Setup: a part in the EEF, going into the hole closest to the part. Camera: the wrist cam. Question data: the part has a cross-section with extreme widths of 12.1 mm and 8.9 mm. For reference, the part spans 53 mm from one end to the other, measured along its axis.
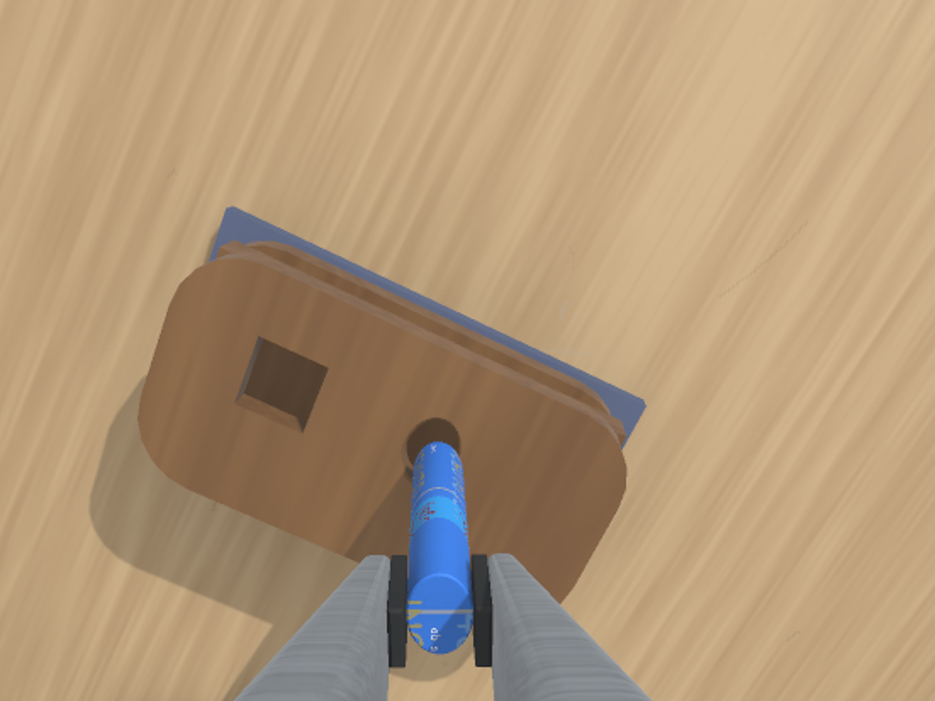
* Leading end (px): [438, 474]
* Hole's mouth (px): [430, 453]
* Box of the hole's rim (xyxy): [402, 420, 458, 485]
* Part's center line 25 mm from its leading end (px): [438, 530]
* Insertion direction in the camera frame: [0.06, -0.44, 0.89]
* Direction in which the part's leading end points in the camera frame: [-0.01, -0.46, 0.89]
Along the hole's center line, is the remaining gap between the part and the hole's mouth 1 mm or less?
Yes
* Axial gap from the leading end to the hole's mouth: 0.5 mm
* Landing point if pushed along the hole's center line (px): [438, 473]
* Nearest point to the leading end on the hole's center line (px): [430, 454]
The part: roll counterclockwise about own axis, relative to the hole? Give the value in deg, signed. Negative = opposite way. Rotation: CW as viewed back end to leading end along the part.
25
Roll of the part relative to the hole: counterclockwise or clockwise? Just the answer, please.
Counterclockwise
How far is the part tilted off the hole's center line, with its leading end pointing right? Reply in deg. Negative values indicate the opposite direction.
-4
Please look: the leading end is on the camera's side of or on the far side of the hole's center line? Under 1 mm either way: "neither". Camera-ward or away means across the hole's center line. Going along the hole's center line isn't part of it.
Far side
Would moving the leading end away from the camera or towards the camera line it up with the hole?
Towards
